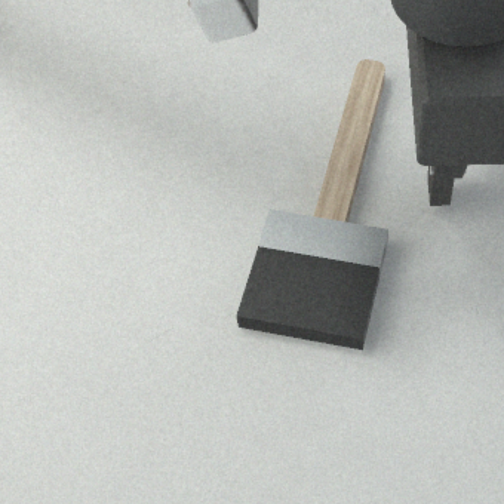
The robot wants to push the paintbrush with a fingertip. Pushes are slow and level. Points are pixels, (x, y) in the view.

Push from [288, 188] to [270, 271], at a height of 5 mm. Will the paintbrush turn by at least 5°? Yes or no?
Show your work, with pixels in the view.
In the view, it goes mostly down.
The center of mass is at [328, 227].
The push's line passes left of the center of mass.
Pushing down, left of the center of mass, turns it counterclockwise.
Answer: Yes
